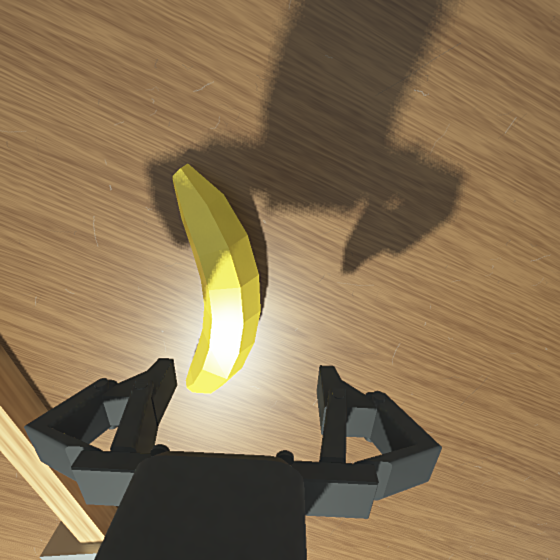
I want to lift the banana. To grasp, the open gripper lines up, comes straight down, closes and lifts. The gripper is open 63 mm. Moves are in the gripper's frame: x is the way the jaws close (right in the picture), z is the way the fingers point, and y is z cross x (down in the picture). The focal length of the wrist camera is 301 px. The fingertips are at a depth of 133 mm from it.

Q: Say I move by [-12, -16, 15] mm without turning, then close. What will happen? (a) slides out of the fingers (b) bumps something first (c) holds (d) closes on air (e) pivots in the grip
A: d
